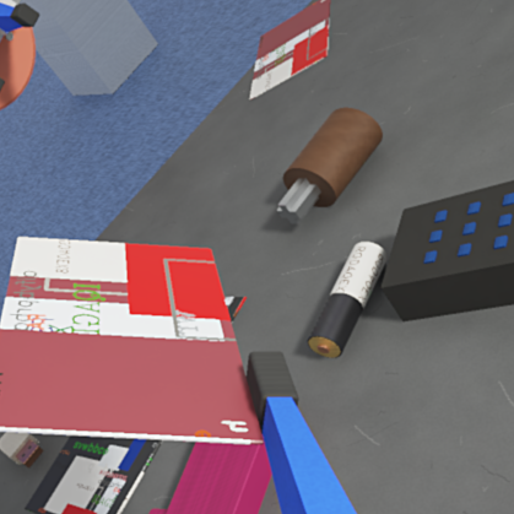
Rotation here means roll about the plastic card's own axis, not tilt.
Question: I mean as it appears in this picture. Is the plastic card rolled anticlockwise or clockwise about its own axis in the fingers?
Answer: Clockwise
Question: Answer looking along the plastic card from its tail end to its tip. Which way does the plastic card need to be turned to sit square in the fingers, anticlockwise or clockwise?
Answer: Anticlockwise
